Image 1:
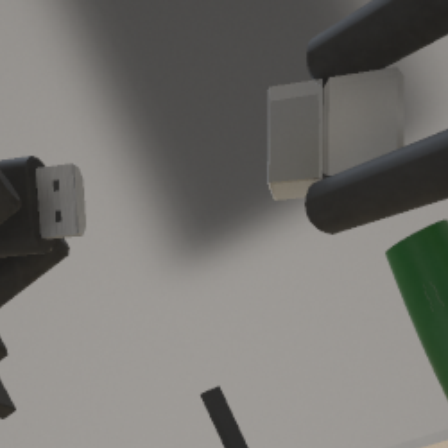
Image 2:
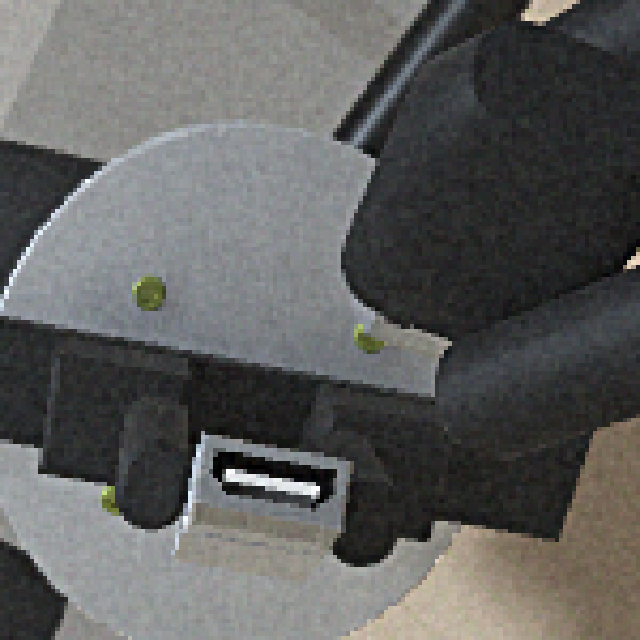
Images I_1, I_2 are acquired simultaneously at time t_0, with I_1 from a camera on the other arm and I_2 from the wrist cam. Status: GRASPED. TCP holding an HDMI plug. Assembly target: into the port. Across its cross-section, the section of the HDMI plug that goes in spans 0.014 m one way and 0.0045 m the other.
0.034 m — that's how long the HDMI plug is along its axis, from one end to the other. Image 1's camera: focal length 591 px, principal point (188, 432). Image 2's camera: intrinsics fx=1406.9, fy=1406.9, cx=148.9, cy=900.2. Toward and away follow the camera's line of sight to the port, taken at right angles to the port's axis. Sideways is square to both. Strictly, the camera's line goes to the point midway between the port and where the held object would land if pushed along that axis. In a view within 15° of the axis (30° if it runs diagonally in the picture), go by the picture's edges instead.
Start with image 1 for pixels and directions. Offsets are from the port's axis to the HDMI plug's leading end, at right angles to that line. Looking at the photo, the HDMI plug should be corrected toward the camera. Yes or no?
No
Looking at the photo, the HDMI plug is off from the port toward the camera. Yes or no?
Yes
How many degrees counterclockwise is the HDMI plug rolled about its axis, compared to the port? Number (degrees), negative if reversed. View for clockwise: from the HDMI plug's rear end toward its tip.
-11
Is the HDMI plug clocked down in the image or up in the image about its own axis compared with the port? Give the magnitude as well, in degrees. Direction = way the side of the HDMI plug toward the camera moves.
11° down
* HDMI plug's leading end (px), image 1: (80, 201)
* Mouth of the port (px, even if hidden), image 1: (270, 145)
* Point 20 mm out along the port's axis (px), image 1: (171, 158)
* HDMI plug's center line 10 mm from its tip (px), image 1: (38, 205)
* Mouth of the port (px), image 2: (273, 480)
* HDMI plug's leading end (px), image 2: (425, 333)
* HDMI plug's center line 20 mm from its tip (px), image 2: (501, 210)
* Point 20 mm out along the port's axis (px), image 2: (307, 412)
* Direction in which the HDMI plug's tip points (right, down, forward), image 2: [-0.09, 0.05, 0.99]
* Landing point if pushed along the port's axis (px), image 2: (328, 489)
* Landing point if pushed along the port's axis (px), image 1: (270, 179)
